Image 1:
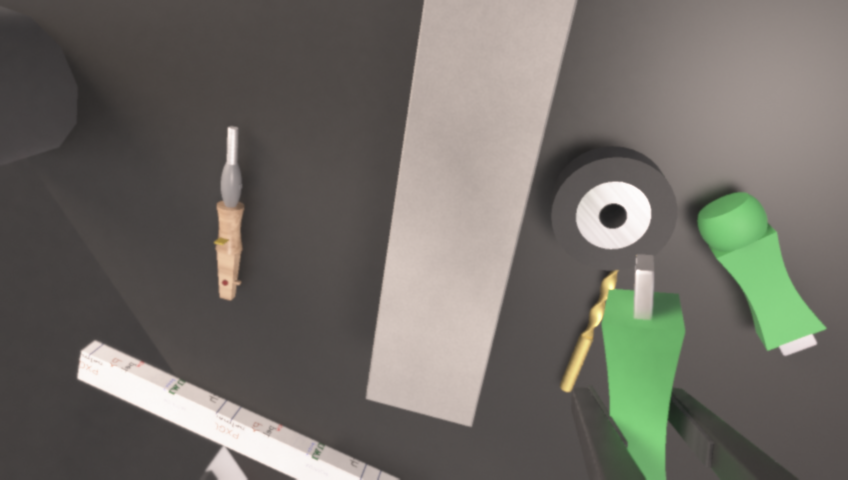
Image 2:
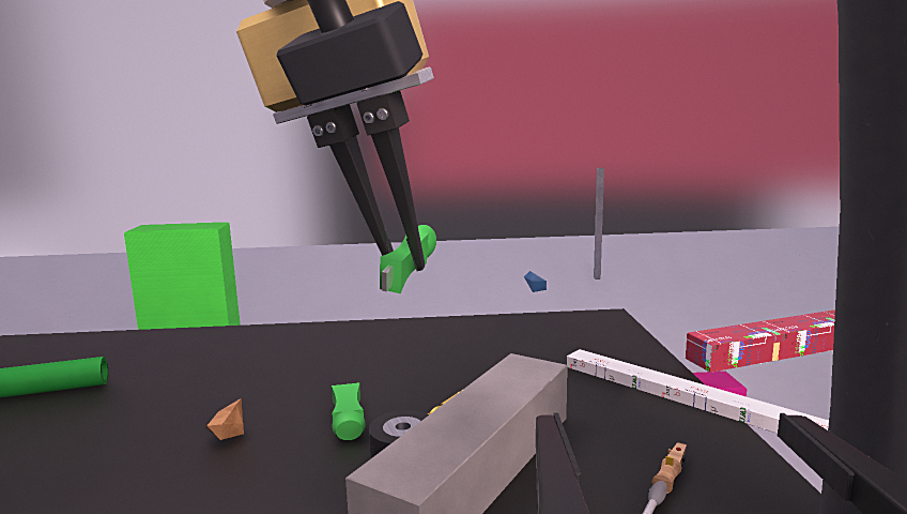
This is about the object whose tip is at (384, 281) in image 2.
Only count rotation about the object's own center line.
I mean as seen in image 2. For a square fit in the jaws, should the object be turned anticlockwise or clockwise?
Anticlockwise
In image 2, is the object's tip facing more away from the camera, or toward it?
Toward
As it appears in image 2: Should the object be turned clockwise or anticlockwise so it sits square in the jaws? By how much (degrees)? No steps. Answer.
21° anticlockwise
